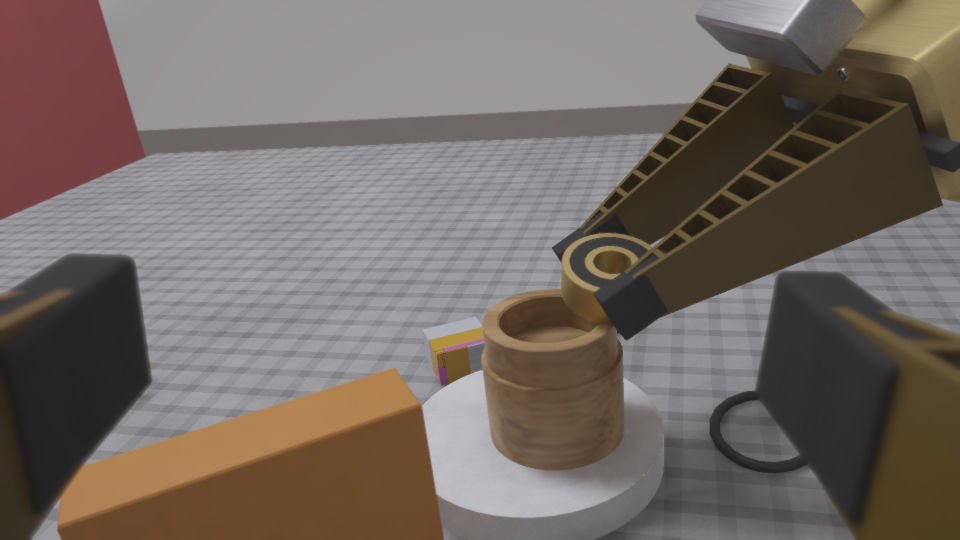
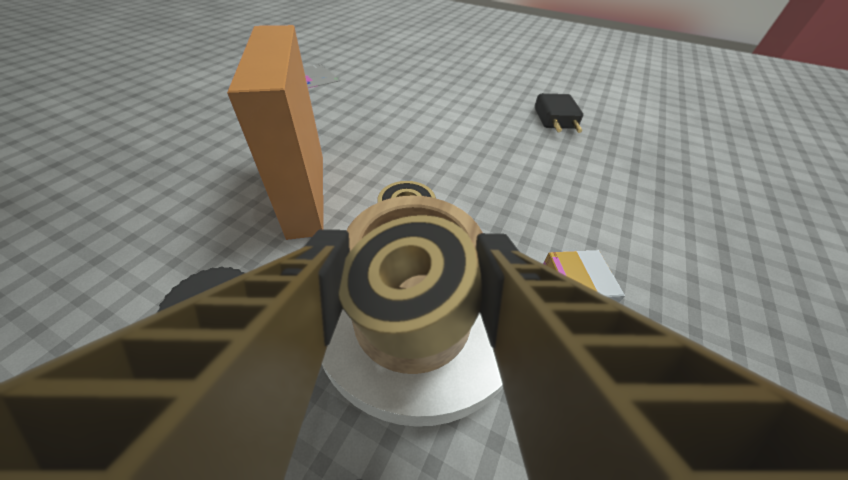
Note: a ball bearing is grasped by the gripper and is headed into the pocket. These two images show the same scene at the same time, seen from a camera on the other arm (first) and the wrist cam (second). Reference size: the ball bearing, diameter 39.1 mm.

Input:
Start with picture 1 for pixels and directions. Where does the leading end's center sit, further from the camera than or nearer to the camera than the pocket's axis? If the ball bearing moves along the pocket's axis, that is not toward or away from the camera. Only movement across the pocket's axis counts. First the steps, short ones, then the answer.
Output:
Picture 1: leading end at [609, 291], pocket at [548, 317]
Picture 2: leading end at [418, 295], pocket at [415, 242]
Let g be the gap along the axis, d the offset away from picture 1's camera, and s the offset to the right in picture 1
s ≈ 24.7 mm
In picture 1 it looks 8.6 mm out along the axis: 0.89 g + 0.46 d - 0.02 s = 8.6
In picture 2 it looks 1.5 mm across the axis (right is positive): 0.95 d - 0.31 s = 1.5
Solving: g = 5.2 mm, d = 9.6 mm
Answer: Further

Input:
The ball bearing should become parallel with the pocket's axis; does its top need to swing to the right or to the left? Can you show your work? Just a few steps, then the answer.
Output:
Leading end at [609, 291]
10 mm back along its center line: [611, 272]
If it were straight, that would be at [608, 268]
The difference has a component of 2.2 px to the right
At about 2.56 px/mm, that's 2.2 / 2.56 = 0.9 mm
Its top leans asin(0.9 / 10) = 5° that way, so its leading end points to the left
Answer: Left

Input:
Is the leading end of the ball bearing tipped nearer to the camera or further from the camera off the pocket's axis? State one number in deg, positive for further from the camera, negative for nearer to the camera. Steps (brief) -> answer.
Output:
If it were straight, the ball bearing would be seen about 64° from end-on
It's seen about 50° from end-on
Its top leans 64 - 50 = 14° nearer to the camera, so its leading end points further from the camera
Answer: 14
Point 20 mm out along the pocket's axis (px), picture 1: [545, 271]
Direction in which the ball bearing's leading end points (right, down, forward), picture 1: [0.04, 0.77, 0.64]
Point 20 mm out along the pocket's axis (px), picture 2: [416, 201]
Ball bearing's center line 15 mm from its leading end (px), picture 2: [405, 266]
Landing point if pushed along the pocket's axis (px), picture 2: [417, 304]
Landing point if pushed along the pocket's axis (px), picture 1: [610, 303]
